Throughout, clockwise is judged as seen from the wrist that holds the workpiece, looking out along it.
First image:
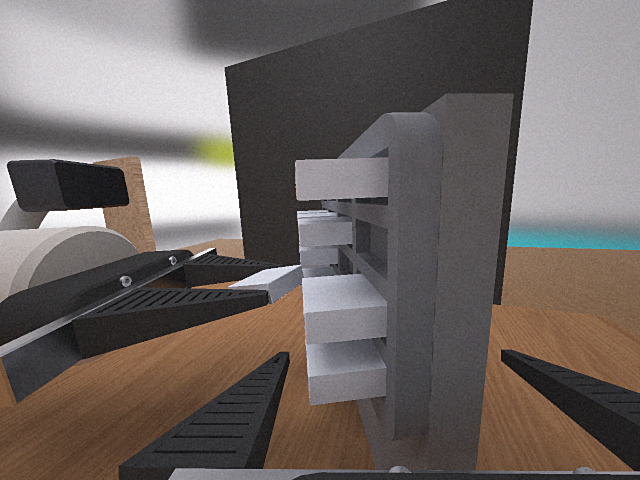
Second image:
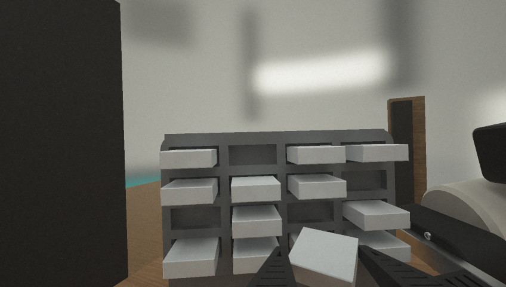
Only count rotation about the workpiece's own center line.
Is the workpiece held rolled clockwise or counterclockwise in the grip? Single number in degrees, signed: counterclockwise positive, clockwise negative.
5

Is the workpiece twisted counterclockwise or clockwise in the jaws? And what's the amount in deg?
Counterclockwise, 5°
